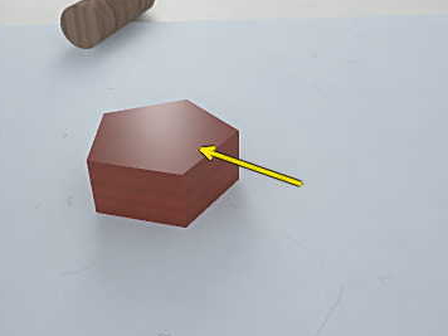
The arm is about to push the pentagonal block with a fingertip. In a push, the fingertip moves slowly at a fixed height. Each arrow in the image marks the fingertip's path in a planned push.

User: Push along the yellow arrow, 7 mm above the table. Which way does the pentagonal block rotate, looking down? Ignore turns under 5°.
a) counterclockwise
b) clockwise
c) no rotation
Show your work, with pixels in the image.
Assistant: The push goes from (299, 183) to (202, 149).
In the image, it goes mostly left.
The center of mass is at (162, 158). Projected to the push's height, it's at (163, 165).
The push's line passes above the center of mass.
Pushing left, above the center of mass, turns it counterclockwise.
Answer: a
